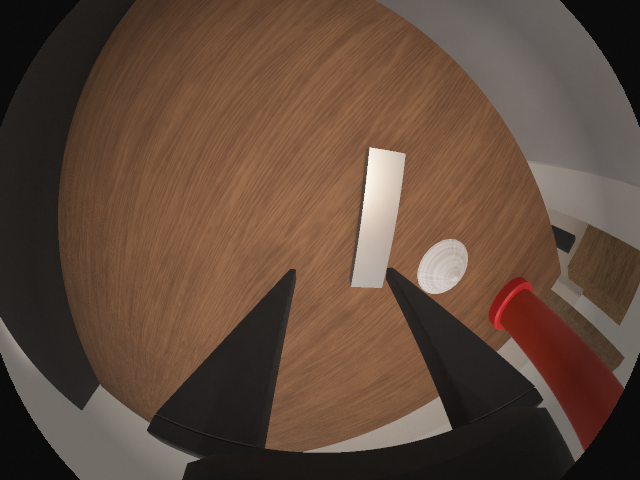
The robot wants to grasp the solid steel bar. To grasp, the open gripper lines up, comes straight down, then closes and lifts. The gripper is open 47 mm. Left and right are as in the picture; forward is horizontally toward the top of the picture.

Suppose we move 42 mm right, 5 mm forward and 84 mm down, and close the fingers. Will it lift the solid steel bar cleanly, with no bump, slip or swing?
Yes

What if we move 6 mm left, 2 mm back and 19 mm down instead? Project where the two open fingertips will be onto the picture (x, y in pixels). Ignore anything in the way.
(289, 261) and (368, 260)

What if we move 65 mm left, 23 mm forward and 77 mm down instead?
(231, 204) and (283, 202)

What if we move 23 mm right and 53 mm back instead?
(337, 344) and (405, 339)

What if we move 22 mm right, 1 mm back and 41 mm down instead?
(334, 247) and (399, 246)

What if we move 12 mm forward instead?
(294, 251) and (389, 251)

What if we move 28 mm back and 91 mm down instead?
(308, 253) and (356, 252)

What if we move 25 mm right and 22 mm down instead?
(342, 256) and (413, 255)

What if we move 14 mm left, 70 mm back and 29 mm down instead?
(287, 330) and (346, 330)
